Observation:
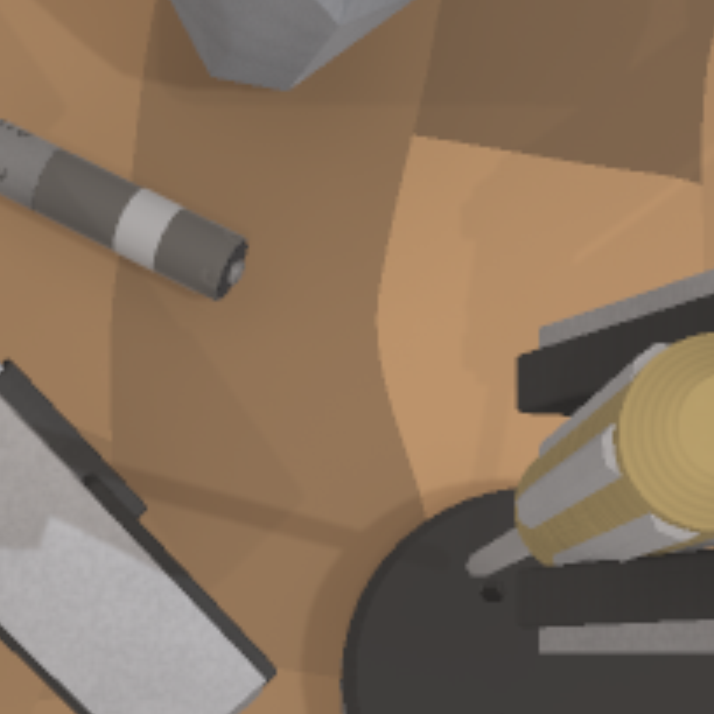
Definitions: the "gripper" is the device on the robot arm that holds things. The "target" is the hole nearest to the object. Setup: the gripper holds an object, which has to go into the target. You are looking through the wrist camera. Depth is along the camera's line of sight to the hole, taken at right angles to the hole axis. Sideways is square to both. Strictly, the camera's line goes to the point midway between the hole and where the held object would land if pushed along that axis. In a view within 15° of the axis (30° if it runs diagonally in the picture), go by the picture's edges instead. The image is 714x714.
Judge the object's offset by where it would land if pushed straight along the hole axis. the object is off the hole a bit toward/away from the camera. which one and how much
away, 0.9 mm
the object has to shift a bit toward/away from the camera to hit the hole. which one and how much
toward, 0.9 mm
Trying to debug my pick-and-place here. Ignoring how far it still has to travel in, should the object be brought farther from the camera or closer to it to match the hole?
Closer
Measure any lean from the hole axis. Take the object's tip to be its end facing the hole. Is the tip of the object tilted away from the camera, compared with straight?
Yes
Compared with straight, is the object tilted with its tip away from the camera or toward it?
It's tilted with its tip away from the camera.
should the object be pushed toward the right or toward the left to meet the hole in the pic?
toward the right
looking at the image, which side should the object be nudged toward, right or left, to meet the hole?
right
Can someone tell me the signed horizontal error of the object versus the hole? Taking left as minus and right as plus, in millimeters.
-3.2 mm
